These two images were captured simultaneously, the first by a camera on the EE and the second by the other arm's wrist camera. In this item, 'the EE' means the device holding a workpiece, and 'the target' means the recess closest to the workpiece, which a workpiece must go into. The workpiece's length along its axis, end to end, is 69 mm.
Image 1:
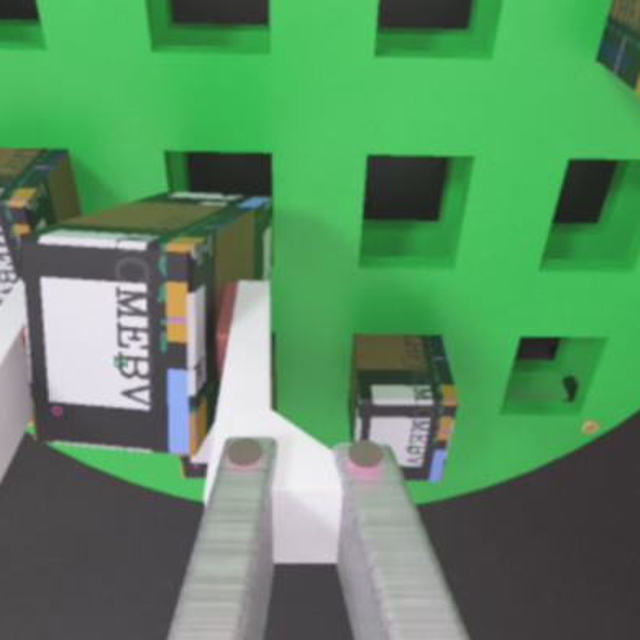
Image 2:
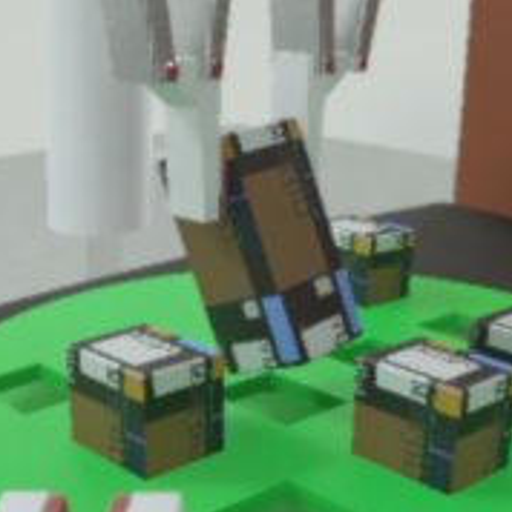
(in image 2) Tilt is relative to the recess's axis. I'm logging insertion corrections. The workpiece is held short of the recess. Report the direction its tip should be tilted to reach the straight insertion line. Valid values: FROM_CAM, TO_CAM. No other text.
FROM_CAM
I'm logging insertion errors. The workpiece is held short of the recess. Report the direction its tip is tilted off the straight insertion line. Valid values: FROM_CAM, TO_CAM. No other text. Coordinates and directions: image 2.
TO_CAM
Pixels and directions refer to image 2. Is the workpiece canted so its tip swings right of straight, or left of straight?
Right
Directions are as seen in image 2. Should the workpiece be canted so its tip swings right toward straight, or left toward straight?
Left
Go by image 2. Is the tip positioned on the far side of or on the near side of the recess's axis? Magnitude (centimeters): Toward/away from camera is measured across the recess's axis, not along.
Near side, 0.4 cm
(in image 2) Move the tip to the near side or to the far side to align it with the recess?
Far side
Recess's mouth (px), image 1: (222, 212)
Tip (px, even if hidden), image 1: (218, 261)
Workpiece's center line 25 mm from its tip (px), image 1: (190, 283)
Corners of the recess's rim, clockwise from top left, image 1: (163, 150), (272, 152), (274, 266), (177, 265)
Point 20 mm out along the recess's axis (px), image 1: (212, 250)
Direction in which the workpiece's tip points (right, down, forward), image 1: [0.11, -0.25, 0.96]
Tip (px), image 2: (295, 356)
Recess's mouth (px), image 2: (278, 396)
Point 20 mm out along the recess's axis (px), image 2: (280, 336)
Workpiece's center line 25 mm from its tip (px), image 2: (269, 278)
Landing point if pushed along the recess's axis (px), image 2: (293, 402)
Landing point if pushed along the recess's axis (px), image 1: (224, 231)
